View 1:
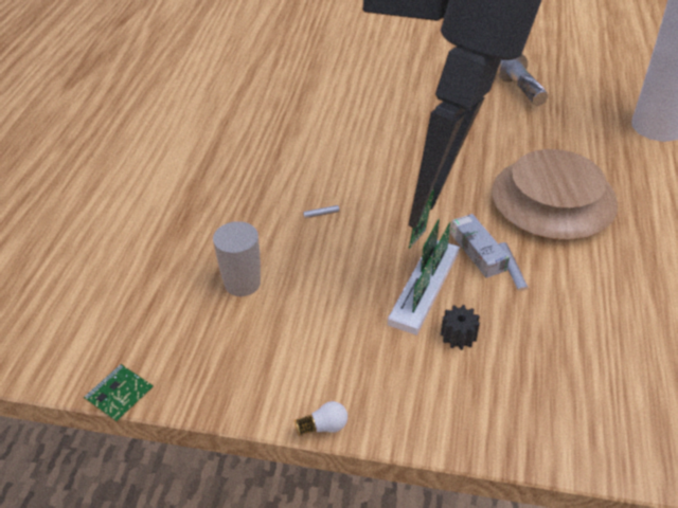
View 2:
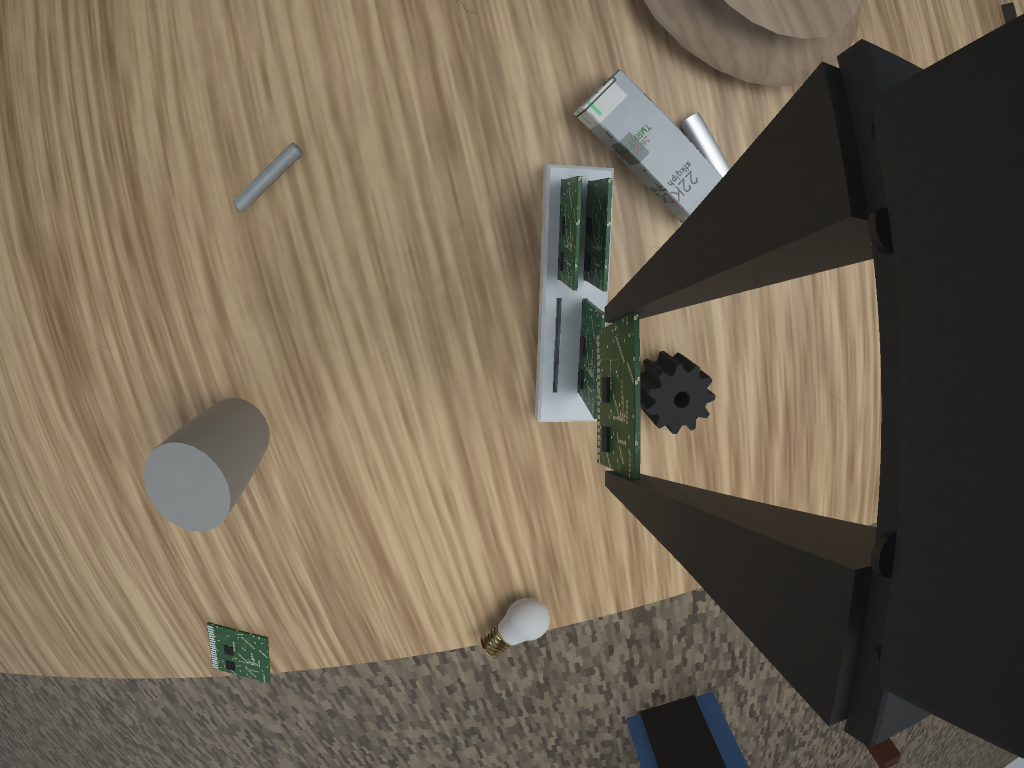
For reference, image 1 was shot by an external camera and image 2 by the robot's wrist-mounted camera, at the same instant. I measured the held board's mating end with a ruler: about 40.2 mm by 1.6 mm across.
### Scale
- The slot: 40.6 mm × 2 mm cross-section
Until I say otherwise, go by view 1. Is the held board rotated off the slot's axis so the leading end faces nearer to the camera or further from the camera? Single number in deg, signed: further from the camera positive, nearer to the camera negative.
-18
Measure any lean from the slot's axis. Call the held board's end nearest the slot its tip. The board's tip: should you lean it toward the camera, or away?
away
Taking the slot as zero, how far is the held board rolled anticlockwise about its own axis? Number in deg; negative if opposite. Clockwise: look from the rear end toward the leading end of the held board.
0
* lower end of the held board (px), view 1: (417, 239)
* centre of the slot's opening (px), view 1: (409, 292)
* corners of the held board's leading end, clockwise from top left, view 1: (423, 230), (425, 231), (410, 248), (408, 248)
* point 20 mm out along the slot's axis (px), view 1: (411, 277)
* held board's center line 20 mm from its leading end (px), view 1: (421, 217)
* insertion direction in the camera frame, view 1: [0.01, 0.70, 0.71]
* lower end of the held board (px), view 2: (599, 396)
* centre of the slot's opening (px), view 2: (557, 346)
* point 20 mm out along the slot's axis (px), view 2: (565, 358)
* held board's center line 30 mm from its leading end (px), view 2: (627, 396)
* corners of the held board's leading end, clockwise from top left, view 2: (596, 331), (601, 331), (601, 461), (596, 461)
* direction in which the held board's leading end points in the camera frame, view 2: [-0.09, 0.04, 1.00]
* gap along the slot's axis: 66.2 mm
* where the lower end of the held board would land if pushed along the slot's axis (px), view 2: (563, 345)
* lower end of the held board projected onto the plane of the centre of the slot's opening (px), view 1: (412, 293)
